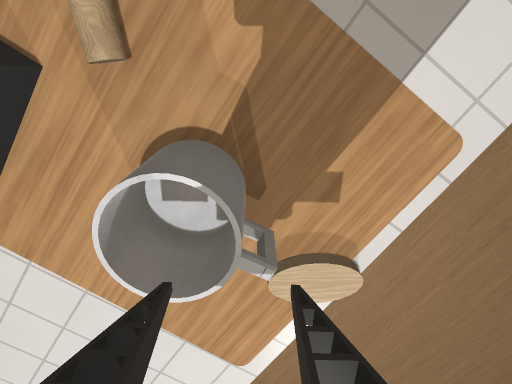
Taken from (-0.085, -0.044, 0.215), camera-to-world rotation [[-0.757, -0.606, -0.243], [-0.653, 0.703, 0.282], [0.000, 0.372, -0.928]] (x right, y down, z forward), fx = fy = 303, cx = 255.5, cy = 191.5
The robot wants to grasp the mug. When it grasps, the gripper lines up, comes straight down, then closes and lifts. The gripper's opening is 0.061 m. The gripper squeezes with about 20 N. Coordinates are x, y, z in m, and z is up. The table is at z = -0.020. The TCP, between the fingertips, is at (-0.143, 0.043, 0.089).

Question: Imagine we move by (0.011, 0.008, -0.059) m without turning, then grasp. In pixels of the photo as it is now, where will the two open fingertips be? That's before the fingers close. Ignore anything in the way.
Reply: (174, 228) and (262, 230)

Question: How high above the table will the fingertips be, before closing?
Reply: 0.050 m

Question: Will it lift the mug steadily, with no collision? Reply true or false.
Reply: true

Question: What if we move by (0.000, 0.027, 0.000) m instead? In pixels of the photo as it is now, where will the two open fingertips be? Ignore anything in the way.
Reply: (142, 317) and (256, 319)

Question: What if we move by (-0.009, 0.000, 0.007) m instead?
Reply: (183, 305) and (305, 307)

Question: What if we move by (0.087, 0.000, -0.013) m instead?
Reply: (30, 173) and (156, 176)

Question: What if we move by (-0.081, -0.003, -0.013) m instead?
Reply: (289, 339) and (387, 341)
